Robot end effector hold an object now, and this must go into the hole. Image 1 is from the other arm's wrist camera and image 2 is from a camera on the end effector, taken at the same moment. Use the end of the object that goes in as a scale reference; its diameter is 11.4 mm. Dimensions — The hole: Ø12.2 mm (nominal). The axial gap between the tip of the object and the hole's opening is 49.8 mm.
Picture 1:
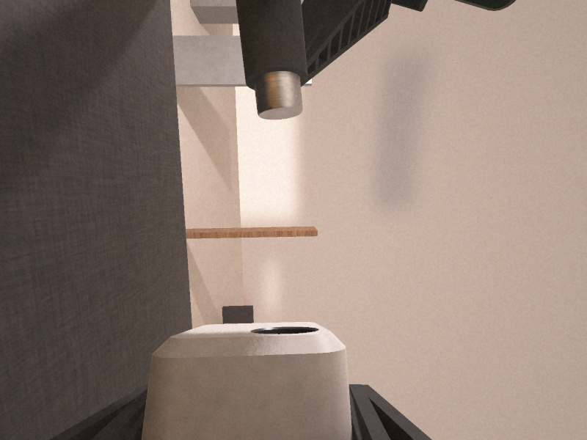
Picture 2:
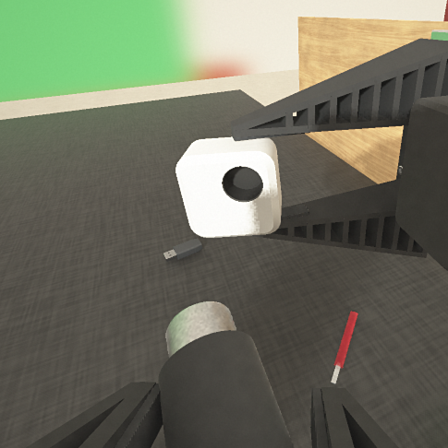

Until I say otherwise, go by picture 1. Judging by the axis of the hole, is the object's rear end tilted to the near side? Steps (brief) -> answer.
If it were straight, the object would be seen about 129° from end-on
It's seen about 104° from end-on
Its rear end leans 129 - 104 = 25° to the near side, so its tip points to the far side
=> yes
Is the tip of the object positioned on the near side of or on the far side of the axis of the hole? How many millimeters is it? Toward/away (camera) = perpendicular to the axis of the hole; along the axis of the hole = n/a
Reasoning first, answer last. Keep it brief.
Picture 1: tip at (280, 114), hole at (285, 329)
Picture 2: tip at (199, 323), hole at (242, 184)
Let g be the gap along the axis, d the offset away from picture 1's camera, and s the offset to the right in picture 1
s ≈ -0.6 mm
In picture 1 it looks 49.7 mm out along the axis: 1.0 g + 0.1 d = 49.7
In picture 2 it looks -1.0 mm across the axis (right is positive): -0.94 d - 0.34 s = -1.0
Solving: g = 49.6 mm, d = 1.3 mm
=> far side, 1.3 mm
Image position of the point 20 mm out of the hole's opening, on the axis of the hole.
(284, 227)
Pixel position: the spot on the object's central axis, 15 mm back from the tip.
(273, 49)
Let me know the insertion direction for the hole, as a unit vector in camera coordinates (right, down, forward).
[0.02, 0.96, -0.30]
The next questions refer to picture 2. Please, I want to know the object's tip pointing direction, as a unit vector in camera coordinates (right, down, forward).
[-0.42, -0.48, 0.77]
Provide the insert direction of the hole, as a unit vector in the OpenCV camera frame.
[0.00, -0.45, 0.89]
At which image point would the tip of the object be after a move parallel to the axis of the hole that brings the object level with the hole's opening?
(238, 186)
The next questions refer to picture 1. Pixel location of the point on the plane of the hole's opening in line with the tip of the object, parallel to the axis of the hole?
(281, 329)
